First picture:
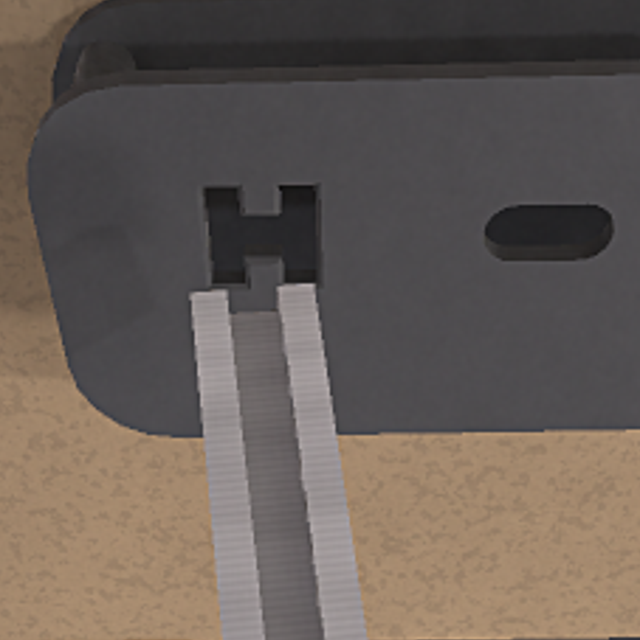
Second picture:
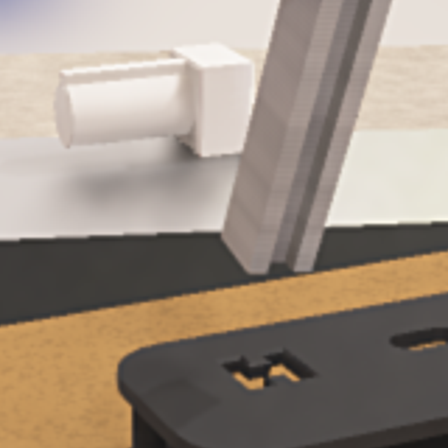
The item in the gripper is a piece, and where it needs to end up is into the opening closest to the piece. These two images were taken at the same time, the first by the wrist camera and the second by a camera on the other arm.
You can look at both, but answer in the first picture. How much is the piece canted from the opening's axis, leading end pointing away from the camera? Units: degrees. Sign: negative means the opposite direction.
-12.2
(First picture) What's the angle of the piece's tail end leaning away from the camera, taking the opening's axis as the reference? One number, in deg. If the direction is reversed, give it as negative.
+12.2
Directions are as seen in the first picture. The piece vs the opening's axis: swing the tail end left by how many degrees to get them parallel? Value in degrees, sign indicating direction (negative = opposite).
+8.0
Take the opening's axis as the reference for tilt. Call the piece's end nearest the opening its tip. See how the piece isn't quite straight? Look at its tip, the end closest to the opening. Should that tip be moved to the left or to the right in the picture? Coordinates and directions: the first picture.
Right
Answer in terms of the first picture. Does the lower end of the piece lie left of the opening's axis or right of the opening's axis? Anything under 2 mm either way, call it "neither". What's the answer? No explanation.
neither
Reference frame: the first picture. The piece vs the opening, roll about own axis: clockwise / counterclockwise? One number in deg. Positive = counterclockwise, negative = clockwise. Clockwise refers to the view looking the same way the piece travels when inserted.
-1.2
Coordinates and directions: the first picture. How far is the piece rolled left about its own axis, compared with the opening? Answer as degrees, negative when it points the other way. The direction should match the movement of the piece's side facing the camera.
-1.2
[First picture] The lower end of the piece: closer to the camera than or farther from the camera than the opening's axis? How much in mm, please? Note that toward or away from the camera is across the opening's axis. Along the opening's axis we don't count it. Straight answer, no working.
closer, 2 mm
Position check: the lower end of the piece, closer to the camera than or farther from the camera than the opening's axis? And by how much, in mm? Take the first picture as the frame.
closer, 2 mm
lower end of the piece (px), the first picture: (254, 325)
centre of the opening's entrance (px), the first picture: (261, 239)
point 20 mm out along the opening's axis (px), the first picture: (252, 392)
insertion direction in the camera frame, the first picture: [0.00, -0.78, 0.63]
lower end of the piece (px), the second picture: (264, 256)
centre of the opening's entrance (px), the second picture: (267, 367)
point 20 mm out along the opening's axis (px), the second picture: (273, 218)
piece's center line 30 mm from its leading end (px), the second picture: (328, 26)
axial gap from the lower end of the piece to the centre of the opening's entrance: 14 mm
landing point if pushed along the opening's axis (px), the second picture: (260, 362)
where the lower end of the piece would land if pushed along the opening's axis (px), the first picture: (260, 218)
